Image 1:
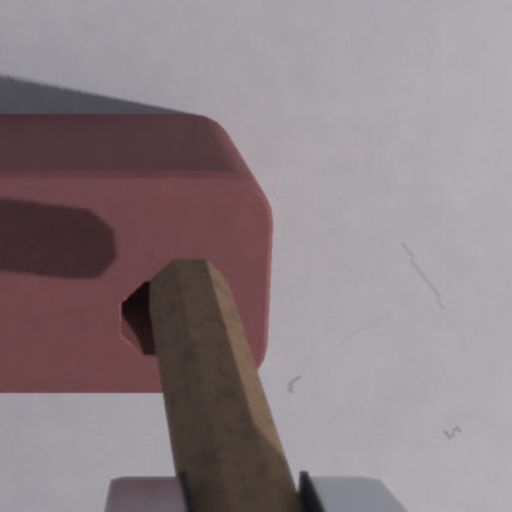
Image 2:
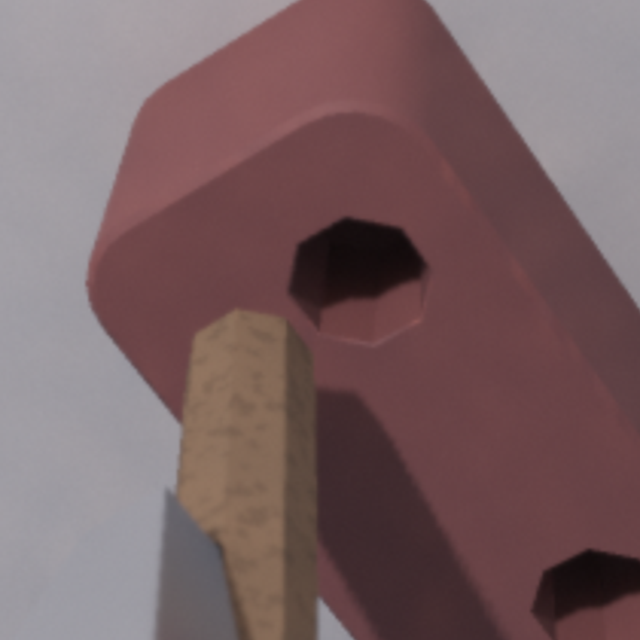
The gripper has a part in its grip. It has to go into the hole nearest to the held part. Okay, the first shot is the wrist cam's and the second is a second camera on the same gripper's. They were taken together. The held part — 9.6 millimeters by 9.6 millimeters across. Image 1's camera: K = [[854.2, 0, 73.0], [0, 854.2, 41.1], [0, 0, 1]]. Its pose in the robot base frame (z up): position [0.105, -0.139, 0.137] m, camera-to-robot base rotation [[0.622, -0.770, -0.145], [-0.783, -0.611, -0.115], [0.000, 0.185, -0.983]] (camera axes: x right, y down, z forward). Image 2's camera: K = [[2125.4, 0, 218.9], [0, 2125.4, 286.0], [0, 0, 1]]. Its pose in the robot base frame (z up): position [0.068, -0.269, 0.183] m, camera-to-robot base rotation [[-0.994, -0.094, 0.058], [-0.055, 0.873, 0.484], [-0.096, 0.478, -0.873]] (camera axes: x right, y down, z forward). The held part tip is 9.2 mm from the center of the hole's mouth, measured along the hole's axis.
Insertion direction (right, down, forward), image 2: [0.10, -0.48, 0.87]
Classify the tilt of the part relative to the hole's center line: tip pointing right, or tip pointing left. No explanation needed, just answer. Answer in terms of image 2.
Left
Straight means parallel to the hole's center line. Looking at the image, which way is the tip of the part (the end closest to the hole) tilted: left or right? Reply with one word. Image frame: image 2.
left
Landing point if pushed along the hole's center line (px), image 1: [179, 261]
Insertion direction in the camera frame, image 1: [0.00, -0.19, 0.98]
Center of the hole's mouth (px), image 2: [359, 282]
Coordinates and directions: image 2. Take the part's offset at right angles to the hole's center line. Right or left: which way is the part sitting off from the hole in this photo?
left
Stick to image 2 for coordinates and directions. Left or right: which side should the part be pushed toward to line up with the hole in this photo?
right
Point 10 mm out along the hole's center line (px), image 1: [169, 359]
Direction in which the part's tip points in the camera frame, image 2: [0.03, -0.44, 0.90]
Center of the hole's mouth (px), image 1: [161, 319]
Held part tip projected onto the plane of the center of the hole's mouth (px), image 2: [259, 310]
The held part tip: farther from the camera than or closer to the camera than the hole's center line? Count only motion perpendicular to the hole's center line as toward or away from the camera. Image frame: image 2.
Farther
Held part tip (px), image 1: [188, 293]
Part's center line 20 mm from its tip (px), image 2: [244, 500]
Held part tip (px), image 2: [250, 366]
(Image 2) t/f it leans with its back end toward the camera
true
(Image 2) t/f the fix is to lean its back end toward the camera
false
